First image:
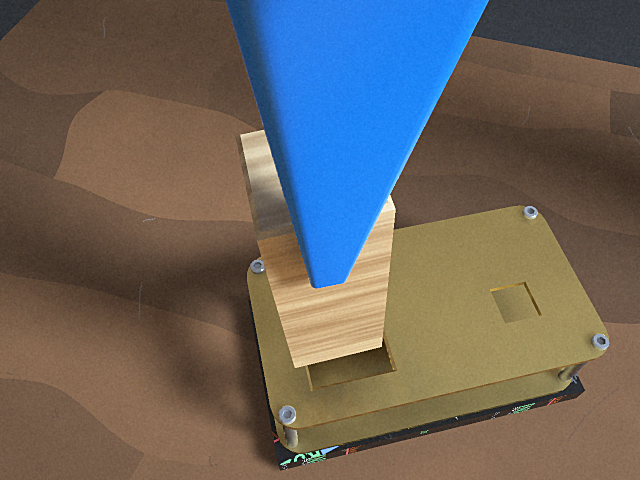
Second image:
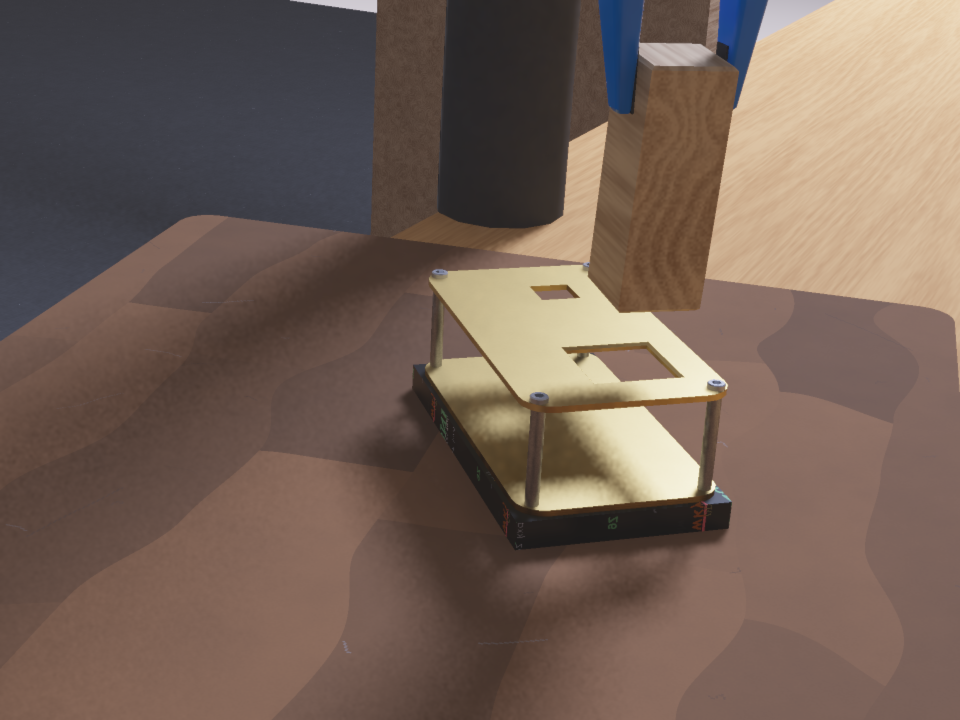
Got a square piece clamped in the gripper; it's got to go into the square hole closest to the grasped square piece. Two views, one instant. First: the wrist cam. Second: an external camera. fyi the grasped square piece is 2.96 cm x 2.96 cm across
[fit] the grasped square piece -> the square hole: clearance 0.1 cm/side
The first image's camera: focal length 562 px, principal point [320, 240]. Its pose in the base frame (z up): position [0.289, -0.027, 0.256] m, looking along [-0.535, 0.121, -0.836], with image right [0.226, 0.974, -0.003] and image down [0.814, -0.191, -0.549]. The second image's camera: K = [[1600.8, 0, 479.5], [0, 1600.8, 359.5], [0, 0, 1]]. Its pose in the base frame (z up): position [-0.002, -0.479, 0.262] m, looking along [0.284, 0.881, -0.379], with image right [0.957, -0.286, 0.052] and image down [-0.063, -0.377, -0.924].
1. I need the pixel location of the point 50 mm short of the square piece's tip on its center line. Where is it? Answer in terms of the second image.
[663, 155]

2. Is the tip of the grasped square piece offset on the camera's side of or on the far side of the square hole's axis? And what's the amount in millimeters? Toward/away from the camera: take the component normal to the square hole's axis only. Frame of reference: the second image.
Camera's side, 5.4 mm

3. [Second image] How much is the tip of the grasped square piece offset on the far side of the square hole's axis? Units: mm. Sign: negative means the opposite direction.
-5.4

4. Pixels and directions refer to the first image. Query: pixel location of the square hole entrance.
[343, 339]

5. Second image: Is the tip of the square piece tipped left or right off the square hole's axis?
Left

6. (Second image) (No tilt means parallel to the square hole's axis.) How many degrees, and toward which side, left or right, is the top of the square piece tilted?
2.7 degrees, right

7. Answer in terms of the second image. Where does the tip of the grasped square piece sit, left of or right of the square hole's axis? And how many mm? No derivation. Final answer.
Right, 4.9 mm

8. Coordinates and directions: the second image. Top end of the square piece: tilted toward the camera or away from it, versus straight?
Toward

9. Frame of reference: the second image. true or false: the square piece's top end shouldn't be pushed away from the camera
false

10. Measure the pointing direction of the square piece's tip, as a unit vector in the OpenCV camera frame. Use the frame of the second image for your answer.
[-0.09, 0.90, 0.43]

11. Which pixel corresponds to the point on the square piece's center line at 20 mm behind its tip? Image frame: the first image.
[325, 293]

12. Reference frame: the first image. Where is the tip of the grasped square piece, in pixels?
[328, 318]

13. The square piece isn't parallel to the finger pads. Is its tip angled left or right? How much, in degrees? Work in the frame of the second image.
Left, 1.4 degrees

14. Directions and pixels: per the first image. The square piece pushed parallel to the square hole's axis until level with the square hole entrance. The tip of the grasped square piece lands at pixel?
[327, 349]

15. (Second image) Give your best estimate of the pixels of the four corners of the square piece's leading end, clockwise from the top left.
[591, 280], [664, 278], [694, 310], [619, 313]

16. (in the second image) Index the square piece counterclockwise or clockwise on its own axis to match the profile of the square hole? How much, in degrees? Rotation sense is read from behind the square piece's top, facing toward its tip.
0.0 degrees

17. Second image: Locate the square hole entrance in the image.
[621, 362]

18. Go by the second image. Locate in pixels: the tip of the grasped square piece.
[642, 295]

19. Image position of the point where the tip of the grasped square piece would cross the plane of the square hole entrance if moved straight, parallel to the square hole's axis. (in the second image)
[635, 369]

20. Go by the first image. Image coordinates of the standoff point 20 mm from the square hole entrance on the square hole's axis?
[345, 317]

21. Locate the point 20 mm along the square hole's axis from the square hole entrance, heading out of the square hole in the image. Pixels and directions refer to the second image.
[626, 308]
